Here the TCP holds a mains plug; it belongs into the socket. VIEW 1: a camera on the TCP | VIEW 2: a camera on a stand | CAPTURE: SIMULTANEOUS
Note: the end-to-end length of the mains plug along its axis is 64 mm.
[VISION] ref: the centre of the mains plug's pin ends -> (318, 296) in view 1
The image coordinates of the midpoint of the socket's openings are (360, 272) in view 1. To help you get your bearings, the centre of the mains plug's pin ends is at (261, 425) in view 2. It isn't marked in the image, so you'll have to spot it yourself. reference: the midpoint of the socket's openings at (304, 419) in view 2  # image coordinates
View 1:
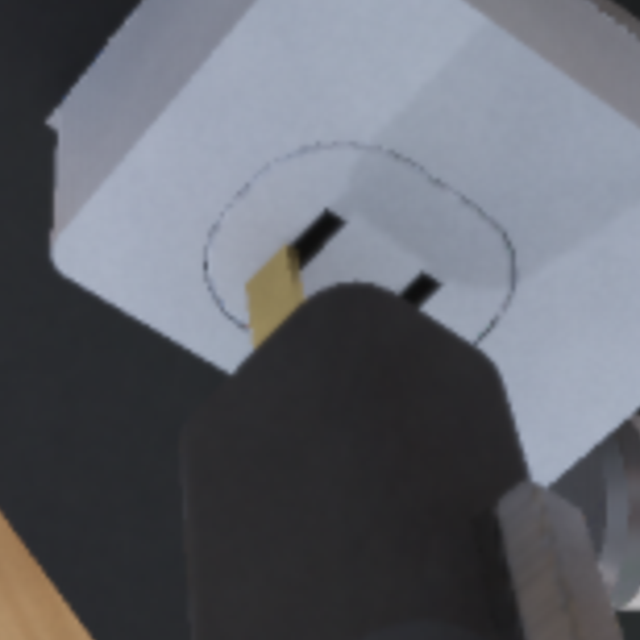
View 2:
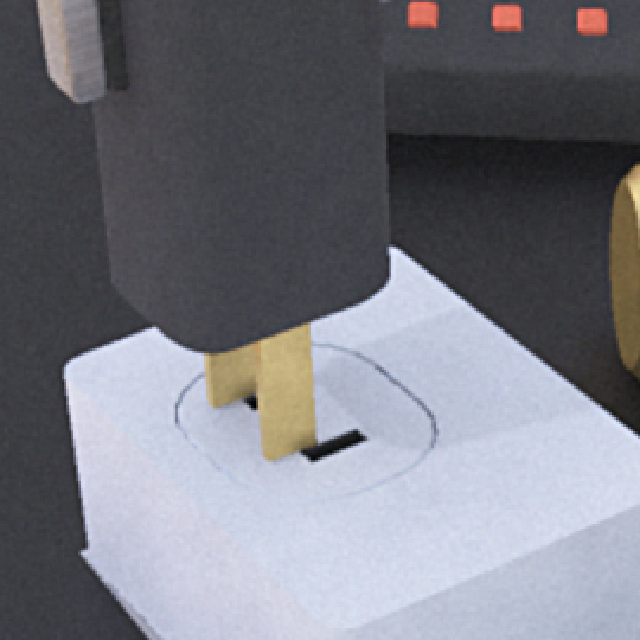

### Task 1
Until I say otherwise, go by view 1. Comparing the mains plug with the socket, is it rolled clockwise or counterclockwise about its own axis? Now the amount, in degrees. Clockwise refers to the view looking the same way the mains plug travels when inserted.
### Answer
Clockwise, 1°
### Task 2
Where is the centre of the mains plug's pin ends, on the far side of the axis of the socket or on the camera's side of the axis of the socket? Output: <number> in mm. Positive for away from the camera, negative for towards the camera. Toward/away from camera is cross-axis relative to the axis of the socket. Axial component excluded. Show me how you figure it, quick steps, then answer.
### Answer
View 1: tip at (318, 296), socket at (360, 272)
View 2: tip at (261, 425), socket at (304, 419)
Let g be the gap along the axis, d the offset away from view 1's camera, and s the offset to the right in view 1
s ≈ -4.6 mm
In view 1 it looks 1.6 mm out along the axis: 0.57 g + 0.82 d + 0.02 s = 1.6
In view 2 it looks -0.3 mm out along the axis: 0.82 g - 0.55 d - 0.13 s = -0.3
Solving: g = 0.2 mm, d = 1.9 mm
=> 1.9
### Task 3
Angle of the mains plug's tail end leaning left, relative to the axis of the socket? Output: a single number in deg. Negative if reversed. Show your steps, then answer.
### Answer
Tip at (318, 296)
30 mm back along its center line: (351, 486)
If it were straight, that would be at (346, 488)
The difference has a component of 5.1 px right
At about 11.27 px/mm, that's 5.1 / 11.27 = 0.5 mm
Its tail end leans asin(0.5 / 30) = 1° that way, so its tip points left
=> -1
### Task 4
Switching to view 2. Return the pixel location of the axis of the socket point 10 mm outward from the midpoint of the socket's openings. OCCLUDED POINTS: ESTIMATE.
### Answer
(298, 346)
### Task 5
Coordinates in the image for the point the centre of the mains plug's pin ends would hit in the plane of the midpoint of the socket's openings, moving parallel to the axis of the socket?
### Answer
(262, 427)
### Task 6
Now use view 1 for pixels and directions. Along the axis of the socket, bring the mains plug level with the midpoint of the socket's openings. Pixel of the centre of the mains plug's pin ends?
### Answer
(318, 294)
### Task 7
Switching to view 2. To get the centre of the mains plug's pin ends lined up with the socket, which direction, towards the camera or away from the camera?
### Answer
Away
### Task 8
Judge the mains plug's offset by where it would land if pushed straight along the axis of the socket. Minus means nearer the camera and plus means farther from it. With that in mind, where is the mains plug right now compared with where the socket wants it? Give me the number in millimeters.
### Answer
-0.7 mm
